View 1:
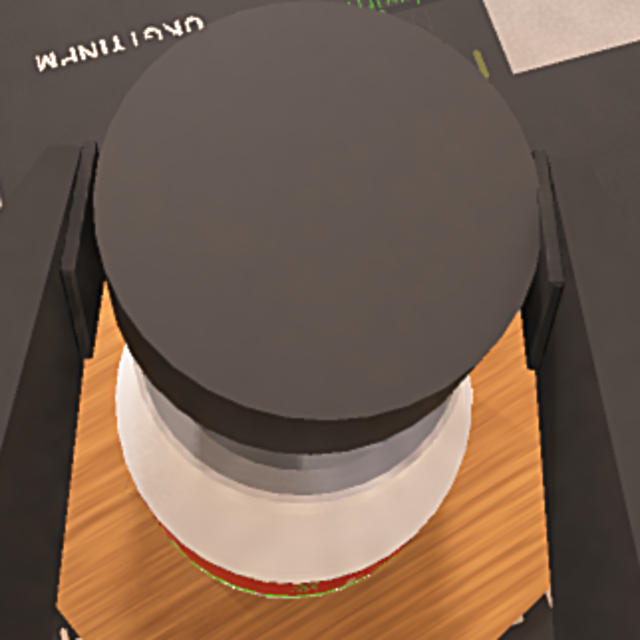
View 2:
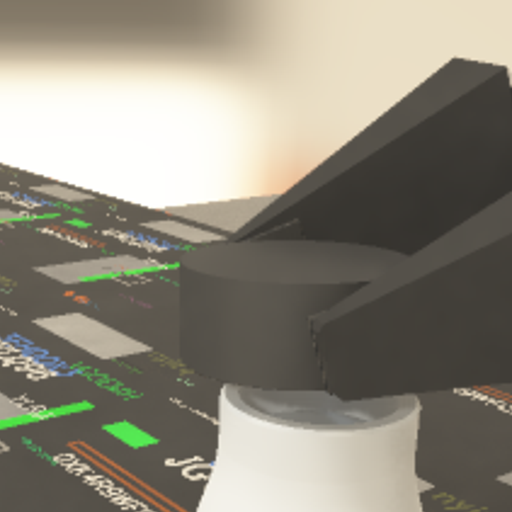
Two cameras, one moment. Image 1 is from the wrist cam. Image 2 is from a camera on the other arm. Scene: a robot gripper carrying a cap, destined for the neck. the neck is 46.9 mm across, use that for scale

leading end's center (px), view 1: (304, 258)
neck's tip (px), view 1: (300, 330)
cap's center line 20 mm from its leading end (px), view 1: (318, 204)
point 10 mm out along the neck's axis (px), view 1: (302, 310)
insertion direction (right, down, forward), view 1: [-0.02, 0.35, 0.94]
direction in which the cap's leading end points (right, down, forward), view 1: [-0.07, 0.35, 0.93]
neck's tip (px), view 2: (319, 394)
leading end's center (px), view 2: (293, 357)
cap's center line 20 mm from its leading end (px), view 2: (296, 270)
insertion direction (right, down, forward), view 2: [-0.02, 0.91, 0.41]
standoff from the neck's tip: 9.7 mm
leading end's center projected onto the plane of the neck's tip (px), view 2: (290, 396)
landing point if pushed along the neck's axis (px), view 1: (302, 280)
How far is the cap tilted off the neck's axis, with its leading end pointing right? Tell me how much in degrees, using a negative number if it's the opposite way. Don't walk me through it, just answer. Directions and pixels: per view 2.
+1.2
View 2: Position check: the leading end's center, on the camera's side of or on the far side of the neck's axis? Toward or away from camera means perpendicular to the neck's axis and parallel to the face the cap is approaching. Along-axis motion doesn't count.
camera's side
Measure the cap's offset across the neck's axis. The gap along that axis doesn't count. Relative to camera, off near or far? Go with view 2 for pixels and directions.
Near
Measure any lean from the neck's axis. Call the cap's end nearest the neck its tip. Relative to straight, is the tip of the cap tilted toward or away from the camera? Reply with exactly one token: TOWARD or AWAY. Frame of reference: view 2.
TOWARD
